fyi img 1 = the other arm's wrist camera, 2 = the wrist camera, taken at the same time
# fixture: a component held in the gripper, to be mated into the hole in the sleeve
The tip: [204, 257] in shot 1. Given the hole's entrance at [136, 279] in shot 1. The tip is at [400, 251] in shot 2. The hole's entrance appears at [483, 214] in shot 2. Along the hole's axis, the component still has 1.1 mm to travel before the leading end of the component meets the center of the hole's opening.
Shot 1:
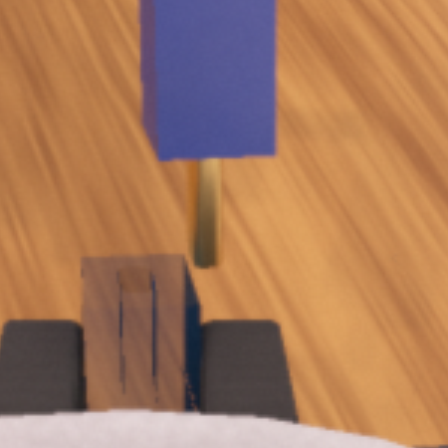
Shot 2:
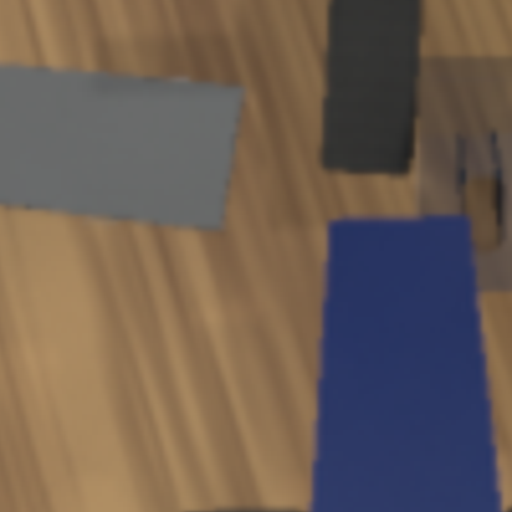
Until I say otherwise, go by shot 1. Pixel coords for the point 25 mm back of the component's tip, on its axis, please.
[202, 46]
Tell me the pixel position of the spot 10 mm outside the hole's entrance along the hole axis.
[135, 195]
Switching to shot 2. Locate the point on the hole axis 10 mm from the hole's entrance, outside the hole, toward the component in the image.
[488, 258]
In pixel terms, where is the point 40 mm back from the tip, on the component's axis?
[406, 480]
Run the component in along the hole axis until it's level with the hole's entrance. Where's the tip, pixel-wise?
[400, 247]
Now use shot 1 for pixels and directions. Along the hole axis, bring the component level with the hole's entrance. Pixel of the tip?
[204, 266]
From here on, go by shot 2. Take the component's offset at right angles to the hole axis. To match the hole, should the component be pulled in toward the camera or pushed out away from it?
Pulled in
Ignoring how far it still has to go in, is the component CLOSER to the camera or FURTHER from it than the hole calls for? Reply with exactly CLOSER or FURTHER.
FURTHER
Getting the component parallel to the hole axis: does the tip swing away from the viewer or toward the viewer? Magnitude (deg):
away, 1°
